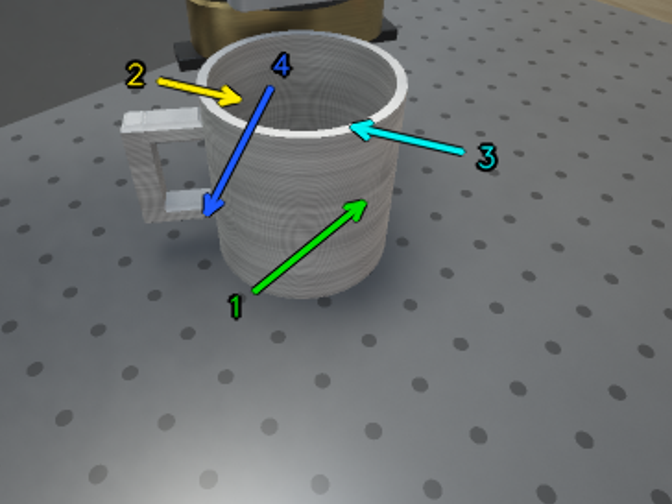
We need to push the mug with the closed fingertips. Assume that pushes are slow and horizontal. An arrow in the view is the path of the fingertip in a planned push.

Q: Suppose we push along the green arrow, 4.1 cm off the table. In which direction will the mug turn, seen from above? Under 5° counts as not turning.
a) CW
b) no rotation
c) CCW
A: c
